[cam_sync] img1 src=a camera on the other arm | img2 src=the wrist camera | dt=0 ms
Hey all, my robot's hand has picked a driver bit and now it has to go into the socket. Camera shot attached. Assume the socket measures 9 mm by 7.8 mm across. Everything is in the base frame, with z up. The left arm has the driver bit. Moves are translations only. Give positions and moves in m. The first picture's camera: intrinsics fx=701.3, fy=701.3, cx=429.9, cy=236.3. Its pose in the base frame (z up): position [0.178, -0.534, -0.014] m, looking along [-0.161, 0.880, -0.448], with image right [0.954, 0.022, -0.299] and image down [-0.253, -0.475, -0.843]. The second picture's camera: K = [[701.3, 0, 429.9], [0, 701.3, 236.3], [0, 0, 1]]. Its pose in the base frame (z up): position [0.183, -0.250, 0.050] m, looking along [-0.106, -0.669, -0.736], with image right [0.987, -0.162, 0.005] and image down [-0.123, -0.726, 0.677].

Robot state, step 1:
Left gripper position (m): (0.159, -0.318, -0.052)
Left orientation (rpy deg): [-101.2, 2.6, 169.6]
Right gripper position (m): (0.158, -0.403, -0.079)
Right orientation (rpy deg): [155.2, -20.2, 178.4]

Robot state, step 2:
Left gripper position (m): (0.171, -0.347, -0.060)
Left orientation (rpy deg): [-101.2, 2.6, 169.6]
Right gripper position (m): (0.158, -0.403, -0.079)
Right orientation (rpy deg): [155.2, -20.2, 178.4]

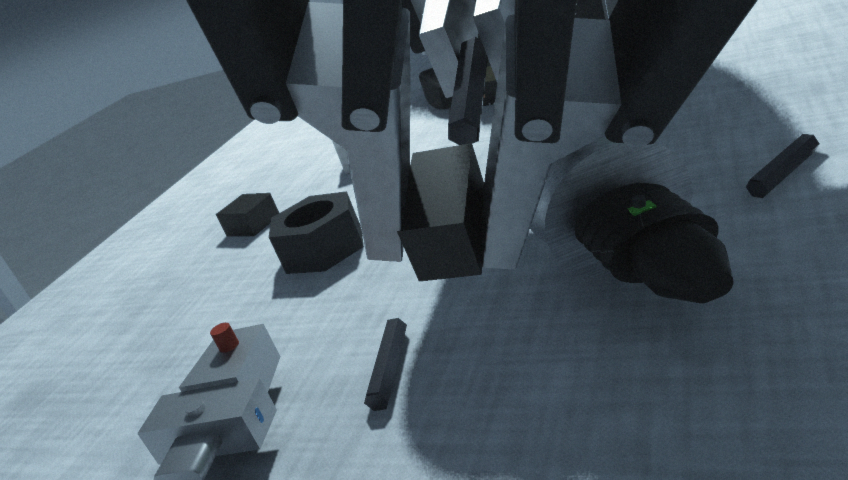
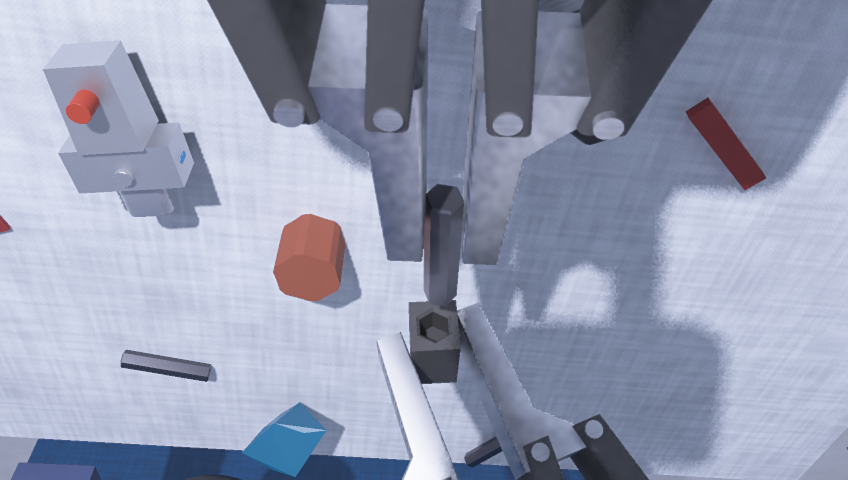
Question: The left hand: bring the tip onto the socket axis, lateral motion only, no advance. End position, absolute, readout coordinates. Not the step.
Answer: (0.170, -0.347, -0.059)

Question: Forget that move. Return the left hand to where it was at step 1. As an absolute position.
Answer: (0.159, -0.318, -0.052)
